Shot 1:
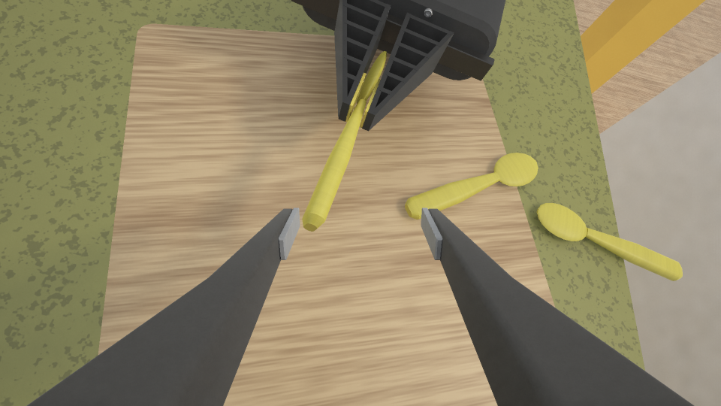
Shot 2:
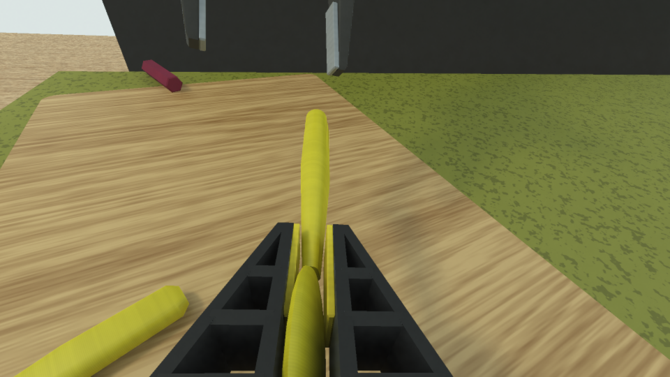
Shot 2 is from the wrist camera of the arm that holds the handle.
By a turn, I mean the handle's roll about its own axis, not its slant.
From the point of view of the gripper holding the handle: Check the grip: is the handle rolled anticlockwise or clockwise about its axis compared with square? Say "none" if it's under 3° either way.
Anticlockwise
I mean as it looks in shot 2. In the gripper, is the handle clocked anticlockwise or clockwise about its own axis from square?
Anticlockwise
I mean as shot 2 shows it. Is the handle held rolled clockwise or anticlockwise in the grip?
Anticlockwise
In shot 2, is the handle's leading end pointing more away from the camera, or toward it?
Away
